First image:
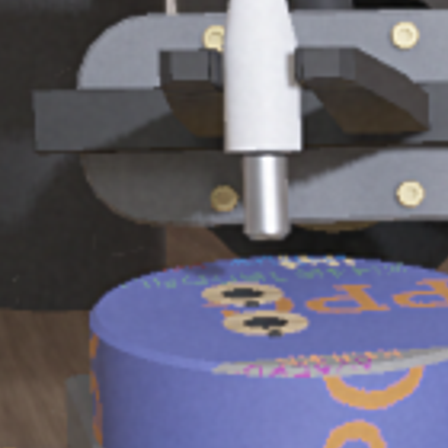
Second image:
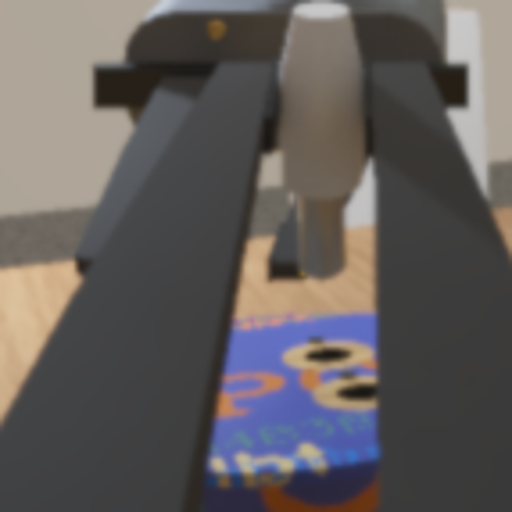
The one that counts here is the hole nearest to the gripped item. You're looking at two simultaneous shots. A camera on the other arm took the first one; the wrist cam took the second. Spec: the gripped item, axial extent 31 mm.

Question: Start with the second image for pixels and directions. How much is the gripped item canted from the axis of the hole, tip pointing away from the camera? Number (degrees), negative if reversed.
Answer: 13
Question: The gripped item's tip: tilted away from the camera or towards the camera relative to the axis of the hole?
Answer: Away
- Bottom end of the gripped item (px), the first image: (267, 239)
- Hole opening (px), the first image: (265, 322)
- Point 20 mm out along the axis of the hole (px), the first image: (263, 166)
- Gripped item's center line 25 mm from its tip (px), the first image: (259, 37)
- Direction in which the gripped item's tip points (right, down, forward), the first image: [0.03, 1.00, 0.09]
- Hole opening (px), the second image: (328, 355)
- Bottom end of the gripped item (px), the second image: (322, 272)
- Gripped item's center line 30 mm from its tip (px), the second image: (321, 19)
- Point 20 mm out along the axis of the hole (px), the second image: (320, 180)
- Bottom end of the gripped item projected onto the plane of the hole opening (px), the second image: (326, 363)
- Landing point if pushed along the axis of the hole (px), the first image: (268, 316)
